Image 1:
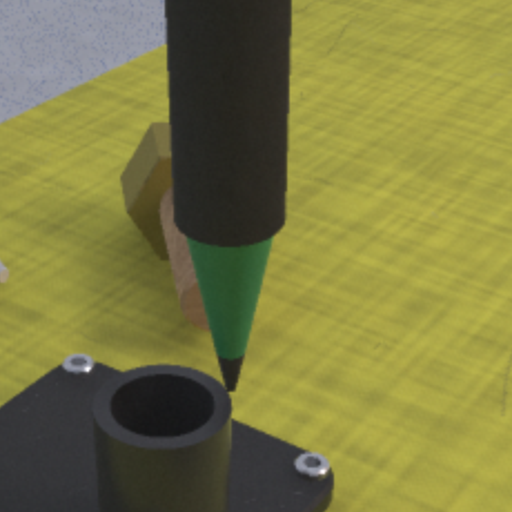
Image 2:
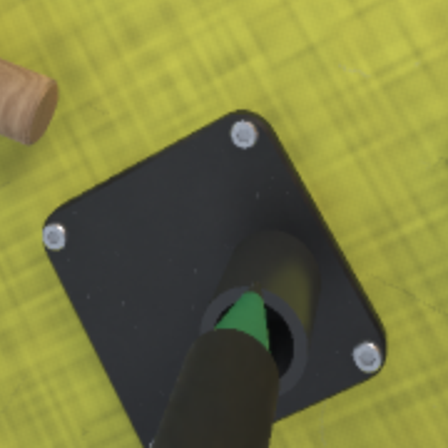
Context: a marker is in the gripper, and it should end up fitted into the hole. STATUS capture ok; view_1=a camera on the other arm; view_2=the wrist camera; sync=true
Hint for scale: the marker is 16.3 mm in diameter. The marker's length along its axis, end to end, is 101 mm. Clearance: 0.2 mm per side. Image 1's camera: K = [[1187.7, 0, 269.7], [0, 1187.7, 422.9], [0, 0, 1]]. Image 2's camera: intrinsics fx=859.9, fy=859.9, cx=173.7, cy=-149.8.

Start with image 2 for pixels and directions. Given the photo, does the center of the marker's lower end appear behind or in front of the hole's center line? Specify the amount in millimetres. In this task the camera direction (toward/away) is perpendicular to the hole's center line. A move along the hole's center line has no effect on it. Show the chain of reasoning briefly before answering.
Image 2: leading end at [257, 284], hole at [253, 342]
Image 1: leading end at [230, 389], hole at [162, 404]
Let g be the gap along the axis, d the offset away from image 2's camera, and s the offset to the right in image 2
s ≈ -2.9 mm
In image 2 it looks -9.9 mm out along the axis: 0.47 g + 0.88 d + 0.01 s = -9.9
In image 1 it looks 2.4 mm out along the axis: 0.79 g - 0.04 d - 0.61 s = 2.4
Solving: g = 0.2 mm, d = -11.3 mm
Answer: 11.3 mm in front
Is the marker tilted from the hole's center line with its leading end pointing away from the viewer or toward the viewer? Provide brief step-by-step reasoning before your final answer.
Leading end at [257, 284]
30 mm back along its center line: [233, 370]
If it were straight, that would be at [229, 362]
The difference has a component of 5.6 px away from the viewer
At about 5.8 px/mm, that's 5.6 / 5.8 = 1.0 mm
Its rear end leans asin(1.0 / 30) = 2° that way, so its leading end points toward the viewer
Answer: toward
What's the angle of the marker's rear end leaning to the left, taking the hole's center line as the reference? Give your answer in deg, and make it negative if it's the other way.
-2
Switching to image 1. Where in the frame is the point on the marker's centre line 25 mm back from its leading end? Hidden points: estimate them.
[230, 258]
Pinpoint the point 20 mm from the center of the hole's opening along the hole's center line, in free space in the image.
[160, 298]
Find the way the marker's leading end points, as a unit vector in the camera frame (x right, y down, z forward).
[-0.02, 0.76, 0.65]
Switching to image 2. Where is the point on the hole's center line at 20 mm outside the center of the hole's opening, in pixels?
[235, 398]
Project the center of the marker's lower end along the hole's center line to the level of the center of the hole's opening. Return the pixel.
[257, 284]
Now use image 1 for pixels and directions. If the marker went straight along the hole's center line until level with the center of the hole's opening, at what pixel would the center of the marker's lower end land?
[230, 390]
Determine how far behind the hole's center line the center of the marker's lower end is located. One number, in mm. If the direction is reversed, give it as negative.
4.1
